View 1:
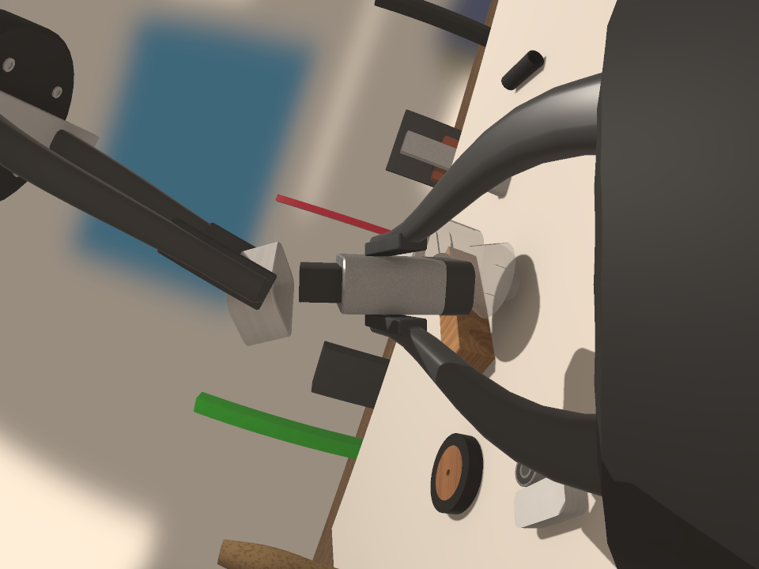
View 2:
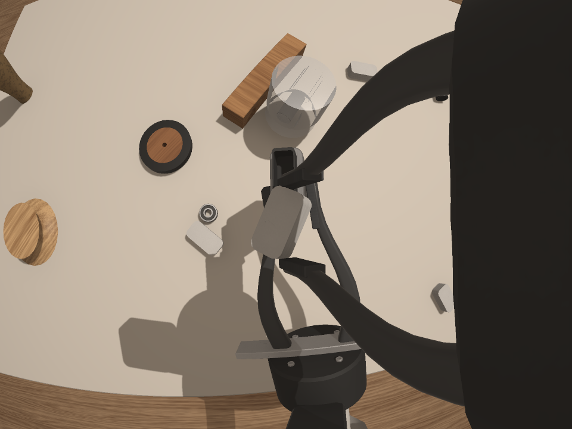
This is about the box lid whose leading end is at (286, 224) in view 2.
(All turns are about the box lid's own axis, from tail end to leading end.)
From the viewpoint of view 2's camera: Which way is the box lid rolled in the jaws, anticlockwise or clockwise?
Clockwise

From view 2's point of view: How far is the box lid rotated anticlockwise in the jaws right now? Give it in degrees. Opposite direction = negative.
-23

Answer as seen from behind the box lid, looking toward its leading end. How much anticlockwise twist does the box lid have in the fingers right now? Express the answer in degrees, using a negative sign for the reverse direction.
-23

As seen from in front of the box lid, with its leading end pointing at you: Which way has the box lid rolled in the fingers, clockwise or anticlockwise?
Anticlockwise
